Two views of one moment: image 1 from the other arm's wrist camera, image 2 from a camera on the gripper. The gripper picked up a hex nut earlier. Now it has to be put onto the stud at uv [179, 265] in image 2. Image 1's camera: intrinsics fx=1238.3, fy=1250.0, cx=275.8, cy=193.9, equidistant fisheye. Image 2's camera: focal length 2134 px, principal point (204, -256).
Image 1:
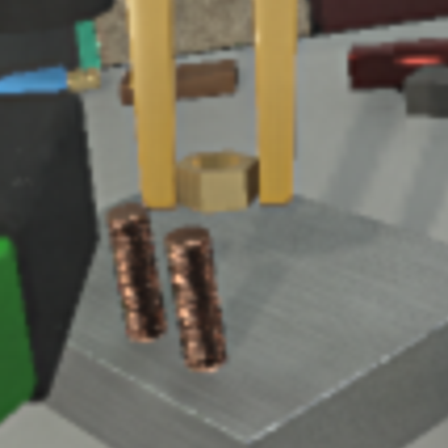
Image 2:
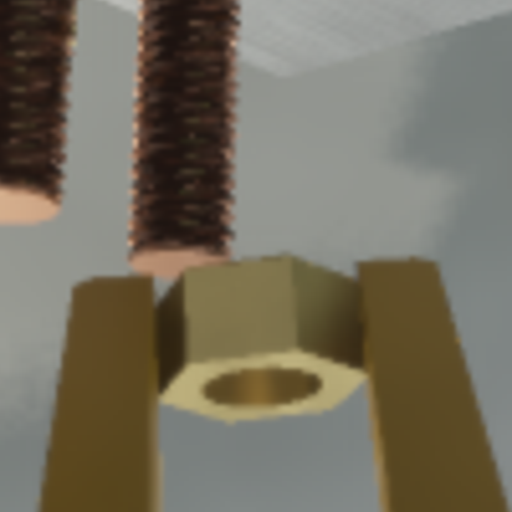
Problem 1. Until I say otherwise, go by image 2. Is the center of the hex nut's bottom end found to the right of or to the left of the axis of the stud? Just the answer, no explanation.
right
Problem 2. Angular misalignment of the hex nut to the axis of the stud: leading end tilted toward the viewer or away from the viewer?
away
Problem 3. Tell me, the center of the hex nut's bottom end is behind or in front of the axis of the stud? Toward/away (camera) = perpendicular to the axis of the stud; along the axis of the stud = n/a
in front
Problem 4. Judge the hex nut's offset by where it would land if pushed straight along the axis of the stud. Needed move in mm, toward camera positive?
-5.6 mm
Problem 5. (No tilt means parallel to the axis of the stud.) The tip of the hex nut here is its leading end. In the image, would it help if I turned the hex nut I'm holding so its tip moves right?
Yes
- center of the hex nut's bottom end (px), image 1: (218, 200)
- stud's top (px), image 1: (186, 235)
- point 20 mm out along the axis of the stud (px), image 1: (169, 122)
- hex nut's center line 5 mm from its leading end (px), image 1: (217, 172)
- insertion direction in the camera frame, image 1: [0.11, 0.92, 0.38]
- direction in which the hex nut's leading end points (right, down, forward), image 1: [0.03, 0.95, 0.30]
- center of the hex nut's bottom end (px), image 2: (255, 291)
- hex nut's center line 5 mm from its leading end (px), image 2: (260, 361)
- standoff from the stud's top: 3.3 mm
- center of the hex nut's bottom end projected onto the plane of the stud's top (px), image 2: (256, 245)
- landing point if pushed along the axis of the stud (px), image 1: (220, 218)
